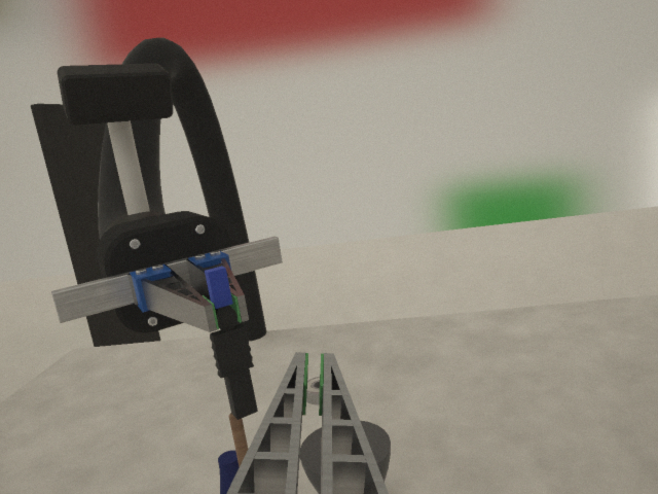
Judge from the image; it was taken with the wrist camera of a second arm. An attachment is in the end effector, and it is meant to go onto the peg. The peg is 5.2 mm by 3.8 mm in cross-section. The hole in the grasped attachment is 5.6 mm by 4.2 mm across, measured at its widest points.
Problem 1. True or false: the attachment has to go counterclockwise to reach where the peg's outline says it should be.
False.

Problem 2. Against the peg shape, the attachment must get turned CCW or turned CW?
CW

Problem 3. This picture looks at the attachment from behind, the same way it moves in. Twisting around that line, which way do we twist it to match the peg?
Clockwise.

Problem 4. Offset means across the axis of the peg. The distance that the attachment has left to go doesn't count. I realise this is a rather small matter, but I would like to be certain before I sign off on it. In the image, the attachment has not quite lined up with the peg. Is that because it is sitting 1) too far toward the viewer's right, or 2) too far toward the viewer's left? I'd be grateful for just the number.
1

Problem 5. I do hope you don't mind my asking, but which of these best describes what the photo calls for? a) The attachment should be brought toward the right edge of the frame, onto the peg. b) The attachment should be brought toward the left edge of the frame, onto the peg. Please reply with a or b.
b

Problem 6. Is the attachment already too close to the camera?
Yes

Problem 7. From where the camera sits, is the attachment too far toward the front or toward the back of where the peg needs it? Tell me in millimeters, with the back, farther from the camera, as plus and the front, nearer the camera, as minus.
-2.6 mm

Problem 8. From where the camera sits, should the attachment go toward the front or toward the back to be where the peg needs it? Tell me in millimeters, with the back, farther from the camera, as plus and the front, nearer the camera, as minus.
+2.6 mm
